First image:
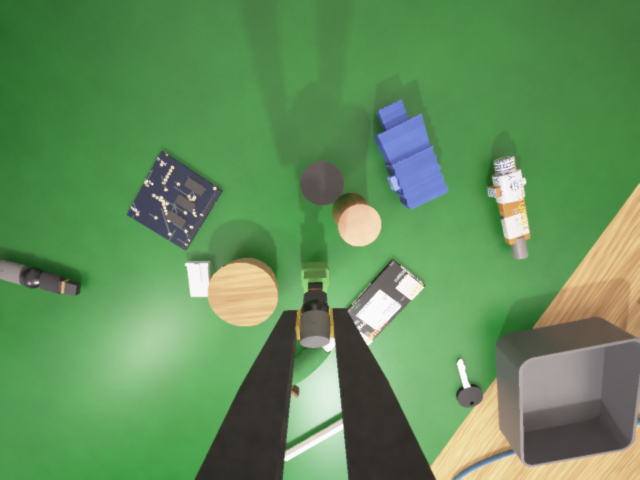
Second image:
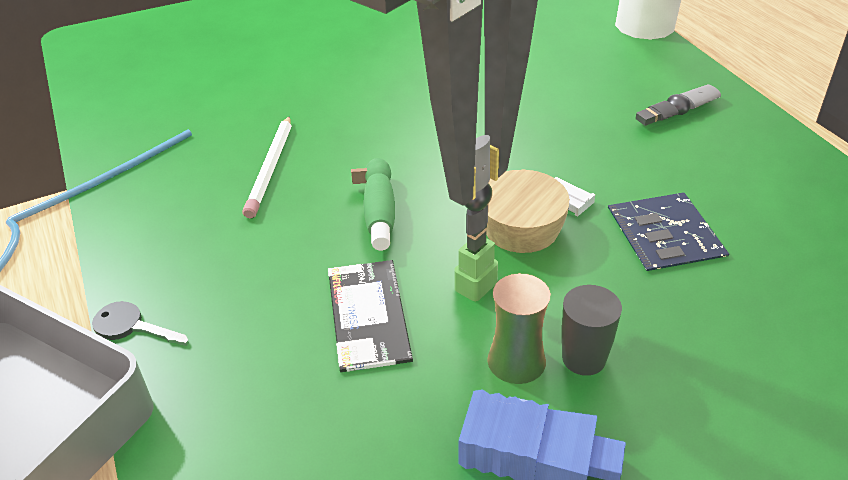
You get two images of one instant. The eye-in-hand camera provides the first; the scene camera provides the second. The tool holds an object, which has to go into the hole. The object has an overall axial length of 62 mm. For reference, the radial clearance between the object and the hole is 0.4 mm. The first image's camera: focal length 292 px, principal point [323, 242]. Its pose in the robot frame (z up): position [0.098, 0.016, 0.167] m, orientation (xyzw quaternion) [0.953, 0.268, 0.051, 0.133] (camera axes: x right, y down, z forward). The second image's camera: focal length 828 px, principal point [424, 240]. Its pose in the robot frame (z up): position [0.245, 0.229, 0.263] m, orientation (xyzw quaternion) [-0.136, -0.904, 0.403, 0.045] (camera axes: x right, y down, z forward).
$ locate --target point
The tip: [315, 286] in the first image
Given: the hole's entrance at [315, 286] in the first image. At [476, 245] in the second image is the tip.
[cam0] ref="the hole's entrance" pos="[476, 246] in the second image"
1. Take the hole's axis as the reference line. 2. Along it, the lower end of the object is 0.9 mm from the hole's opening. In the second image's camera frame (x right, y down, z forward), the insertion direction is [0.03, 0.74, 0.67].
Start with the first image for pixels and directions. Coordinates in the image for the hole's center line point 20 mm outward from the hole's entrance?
[315, 299]

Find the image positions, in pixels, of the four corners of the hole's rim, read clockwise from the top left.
[307, 282], [322, 282], [322, 289], [308, 290]

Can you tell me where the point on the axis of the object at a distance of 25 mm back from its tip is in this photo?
[315, 304]

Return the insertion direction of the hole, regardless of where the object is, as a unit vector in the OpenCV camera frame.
[-0.03, -0.28, 0.96]

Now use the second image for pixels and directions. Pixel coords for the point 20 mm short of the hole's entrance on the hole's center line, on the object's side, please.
[477, 216]

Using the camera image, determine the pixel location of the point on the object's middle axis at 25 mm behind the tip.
[477, 206]

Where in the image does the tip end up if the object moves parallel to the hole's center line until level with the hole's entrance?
[476, 246]

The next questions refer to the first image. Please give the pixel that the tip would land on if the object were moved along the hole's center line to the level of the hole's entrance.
[315, 286]
